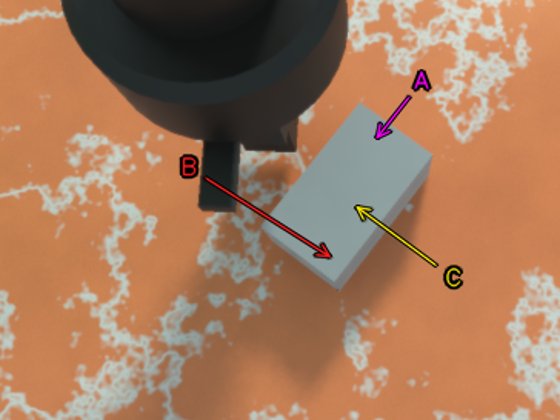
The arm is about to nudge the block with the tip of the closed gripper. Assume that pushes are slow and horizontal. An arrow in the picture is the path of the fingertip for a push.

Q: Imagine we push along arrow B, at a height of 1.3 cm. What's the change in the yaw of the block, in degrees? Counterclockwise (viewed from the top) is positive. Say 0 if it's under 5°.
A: 49
